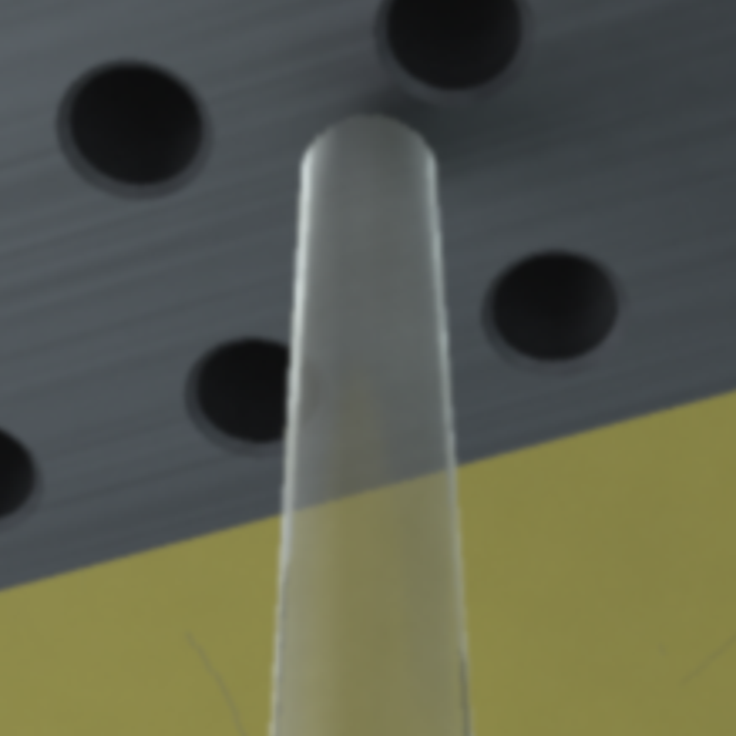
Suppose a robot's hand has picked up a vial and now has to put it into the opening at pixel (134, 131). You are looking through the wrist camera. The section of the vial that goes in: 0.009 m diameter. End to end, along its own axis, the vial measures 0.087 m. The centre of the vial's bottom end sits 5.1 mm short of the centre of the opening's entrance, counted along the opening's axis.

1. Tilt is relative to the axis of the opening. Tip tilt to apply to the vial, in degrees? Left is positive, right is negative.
-3°
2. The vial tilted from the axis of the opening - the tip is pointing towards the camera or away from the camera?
Towards
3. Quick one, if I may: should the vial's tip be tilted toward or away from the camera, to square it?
Away
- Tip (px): (369, 167)
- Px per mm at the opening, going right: 14.4
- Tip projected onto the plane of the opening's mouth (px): (372, 134)
